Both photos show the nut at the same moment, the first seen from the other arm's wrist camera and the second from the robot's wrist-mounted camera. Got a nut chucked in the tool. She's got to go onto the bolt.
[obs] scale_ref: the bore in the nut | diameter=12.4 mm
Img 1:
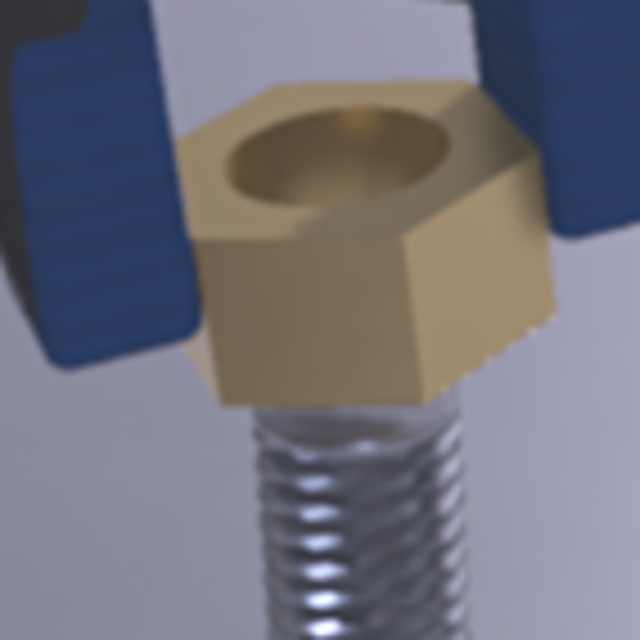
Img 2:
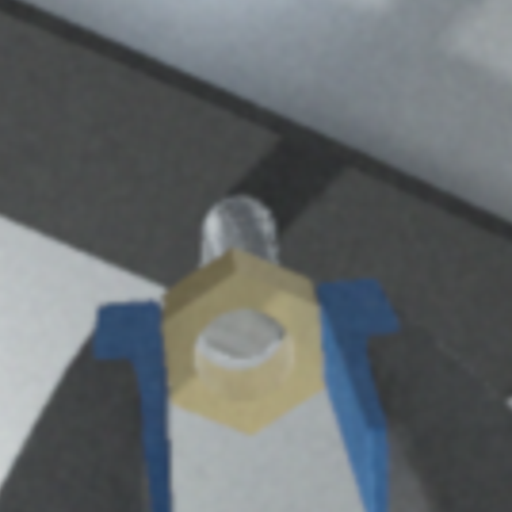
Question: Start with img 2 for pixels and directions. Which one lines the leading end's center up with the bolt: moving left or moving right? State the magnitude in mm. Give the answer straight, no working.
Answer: 0 mm
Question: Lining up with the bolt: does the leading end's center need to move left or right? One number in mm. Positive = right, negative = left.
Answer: 0
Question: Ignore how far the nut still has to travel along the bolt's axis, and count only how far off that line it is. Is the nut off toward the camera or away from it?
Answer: toward
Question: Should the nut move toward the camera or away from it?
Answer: away
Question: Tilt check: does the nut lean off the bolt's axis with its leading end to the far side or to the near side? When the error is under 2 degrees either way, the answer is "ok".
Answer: ok
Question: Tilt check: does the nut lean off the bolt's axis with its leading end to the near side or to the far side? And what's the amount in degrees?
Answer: 0 degrees
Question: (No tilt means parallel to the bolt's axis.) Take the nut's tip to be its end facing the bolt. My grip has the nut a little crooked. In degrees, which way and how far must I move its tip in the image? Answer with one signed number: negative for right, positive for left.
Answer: -4°
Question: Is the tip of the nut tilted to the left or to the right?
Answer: The tip is tilted to the left.
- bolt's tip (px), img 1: (354, 395)
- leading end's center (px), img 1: (359, 321)
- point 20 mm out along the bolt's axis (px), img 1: (334, 69)
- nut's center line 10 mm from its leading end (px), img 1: (337, 158)
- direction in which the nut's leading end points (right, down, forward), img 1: [0.08, 0.91, 0.41]
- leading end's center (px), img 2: (238, 325)
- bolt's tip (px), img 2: (240, 322)
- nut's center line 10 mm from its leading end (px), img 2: (244, 355)
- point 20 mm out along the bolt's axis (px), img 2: (240, 382)
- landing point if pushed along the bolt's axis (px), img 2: (238, 311)
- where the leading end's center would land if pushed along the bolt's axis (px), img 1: (365, 408)
